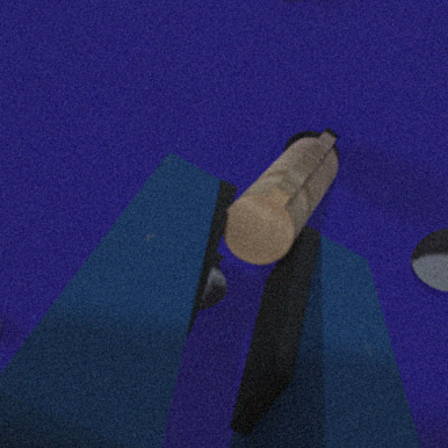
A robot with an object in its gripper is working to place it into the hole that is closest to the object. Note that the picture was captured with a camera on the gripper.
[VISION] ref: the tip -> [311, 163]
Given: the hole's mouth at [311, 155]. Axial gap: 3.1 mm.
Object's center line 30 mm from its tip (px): [272, 212]
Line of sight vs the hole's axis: 31°
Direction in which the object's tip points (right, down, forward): [0.00, -0.26, 0.96]
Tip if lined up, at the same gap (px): [308, 166]
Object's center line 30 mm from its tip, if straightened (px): [278, 300]
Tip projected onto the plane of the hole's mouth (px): [314, 152]
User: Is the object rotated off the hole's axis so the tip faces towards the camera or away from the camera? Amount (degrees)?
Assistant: Away, 20°
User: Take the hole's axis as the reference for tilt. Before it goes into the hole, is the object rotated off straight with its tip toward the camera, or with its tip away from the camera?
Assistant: It's rotated with its tip away from the camera.
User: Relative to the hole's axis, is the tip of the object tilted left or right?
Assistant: Right
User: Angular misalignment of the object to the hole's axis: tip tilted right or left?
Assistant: Right
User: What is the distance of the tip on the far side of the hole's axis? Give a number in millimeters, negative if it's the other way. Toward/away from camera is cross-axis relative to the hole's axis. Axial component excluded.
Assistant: -1
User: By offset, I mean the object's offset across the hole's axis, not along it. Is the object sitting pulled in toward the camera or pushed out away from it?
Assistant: Pulled in toward the camera, 1 mm.
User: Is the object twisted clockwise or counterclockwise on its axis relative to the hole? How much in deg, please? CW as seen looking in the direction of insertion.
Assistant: Counterclockwise, 9°
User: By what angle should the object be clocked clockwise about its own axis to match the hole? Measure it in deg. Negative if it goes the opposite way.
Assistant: +9
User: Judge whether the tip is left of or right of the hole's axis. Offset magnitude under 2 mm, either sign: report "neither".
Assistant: neither
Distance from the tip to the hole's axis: 1 mm
